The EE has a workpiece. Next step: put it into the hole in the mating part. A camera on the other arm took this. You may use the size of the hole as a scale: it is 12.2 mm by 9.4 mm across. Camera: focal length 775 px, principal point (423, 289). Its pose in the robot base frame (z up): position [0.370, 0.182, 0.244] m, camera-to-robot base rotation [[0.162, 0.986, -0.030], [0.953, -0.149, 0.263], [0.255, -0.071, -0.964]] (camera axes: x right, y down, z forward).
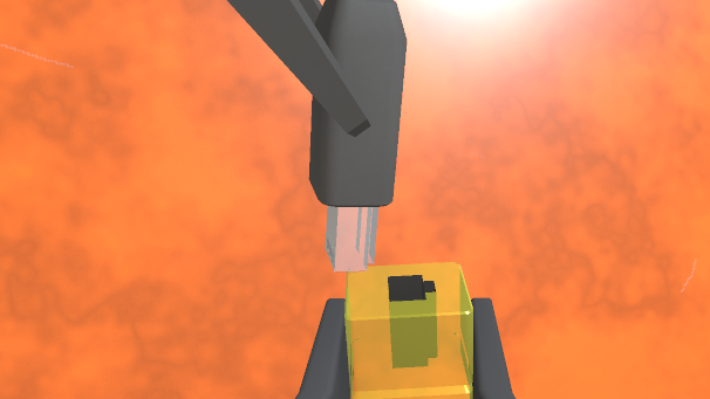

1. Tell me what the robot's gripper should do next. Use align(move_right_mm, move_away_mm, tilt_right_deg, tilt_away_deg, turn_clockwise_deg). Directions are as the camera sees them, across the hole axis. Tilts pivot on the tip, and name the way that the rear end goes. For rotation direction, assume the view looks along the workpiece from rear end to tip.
align(12.1, -7.3, -7, 2, 12)

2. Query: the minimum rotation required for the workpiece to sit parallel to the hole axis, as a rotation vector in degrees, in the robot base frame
[3, -4, 6]

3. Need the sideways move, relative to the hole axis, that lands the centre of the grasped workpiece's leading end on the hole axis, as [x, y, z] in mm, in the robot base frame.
[4.5, 10.1, 8.7]

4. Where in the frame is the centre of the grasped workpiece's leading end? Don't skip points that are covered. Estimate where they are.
(345, 260)

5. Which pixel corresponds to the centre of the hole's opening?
(406, 287)

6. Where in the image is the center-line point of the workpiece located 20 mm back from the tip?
(351, 167)

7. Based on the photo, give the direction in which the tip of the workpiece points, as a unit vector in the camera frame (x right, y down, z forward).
[-0.10, 0.89, 0.44]

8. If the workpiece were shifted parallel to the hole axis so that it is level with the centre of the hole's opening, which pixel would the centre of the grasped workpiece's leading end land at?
(346, 276)

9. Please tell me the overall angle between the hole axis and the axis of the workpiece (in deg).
7.4
